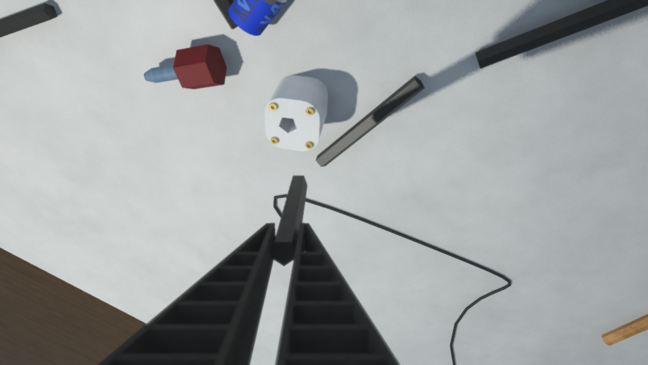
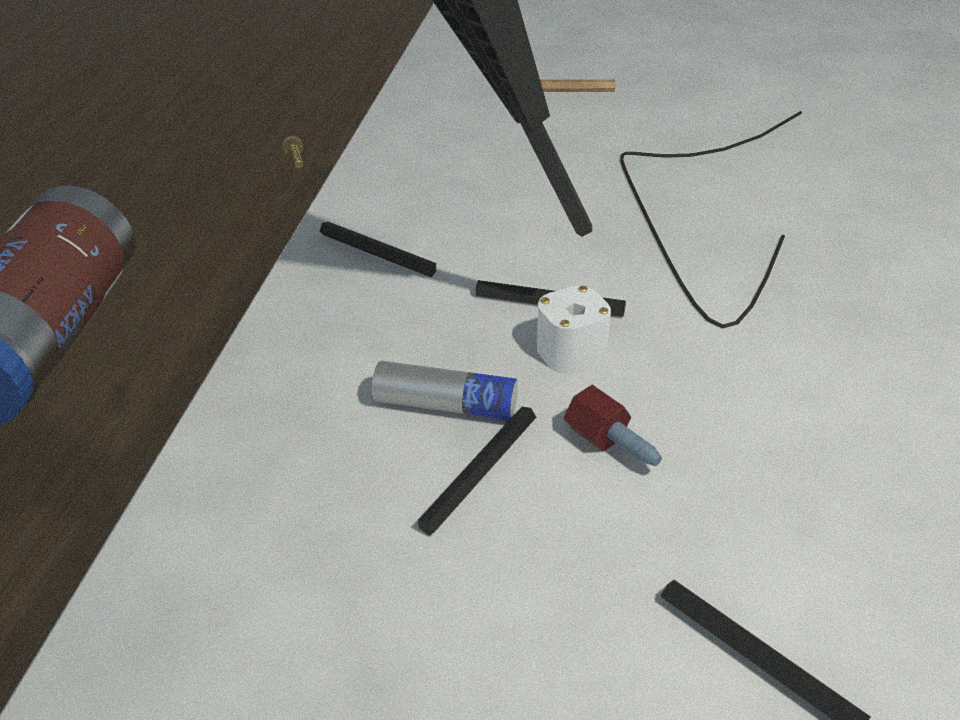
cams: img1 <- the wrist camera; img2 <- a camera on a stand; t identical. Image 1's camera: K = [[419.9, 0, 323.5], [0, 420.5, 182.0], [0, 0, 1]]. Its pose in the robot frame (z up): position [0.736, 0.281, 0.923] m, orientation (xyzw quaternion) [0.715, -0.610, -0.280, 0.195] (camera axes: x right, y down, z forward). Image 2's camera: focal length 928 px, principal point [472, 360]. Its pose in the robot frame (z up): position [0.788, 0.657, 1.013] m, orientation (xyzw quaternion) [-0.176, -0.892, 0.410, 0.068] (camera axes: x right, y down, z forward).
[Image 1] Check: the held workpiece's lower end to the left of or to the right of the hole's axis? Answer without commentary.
Right

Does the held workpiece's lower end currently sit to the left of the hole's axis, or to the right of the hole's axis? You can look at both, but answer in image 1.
Right

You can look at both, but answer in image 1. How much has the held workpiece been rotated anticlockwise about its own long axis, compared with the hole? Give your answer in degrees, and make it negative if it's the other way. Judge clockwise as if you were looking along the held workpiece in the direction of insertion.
5

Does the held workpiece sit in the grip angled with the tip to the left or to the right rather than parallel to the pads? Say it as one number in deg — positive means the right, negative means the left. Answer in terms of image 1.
0

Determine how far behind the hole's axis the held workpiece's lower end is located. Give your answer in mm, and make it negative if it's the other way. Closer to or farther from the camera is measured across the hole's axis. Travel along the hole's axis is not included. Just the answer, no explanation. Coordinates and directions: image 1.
6

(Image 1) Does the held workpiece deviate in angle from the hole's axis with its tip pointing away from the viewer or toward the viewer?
Away

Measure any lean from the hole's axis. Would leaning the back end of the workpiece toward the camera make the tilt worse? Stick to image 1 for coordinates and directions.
Yes
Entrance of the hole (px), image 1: [287, 124]
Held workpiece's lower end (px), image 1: [298, 182]
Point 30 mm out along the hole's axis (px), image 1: [274, 154]
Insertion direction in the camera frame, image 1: [0.16, -0.62, 0.77]
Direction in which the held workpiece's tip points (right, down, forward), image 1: [0.00, -0.27, 0.96]
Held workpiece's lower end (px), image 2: [584, 230]
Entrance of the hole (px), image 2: [576, 309]
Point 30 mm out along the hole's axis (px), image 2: [579, 261]
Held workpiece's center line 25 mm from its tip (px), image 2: [566, 192]
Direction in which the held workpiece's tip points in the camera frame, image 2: [0.44, 0.65, 0.62]
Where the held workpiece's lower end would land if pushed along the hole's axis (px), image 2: [581, 288]
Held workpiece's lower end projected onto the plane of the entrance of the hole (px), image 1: [311, 144]
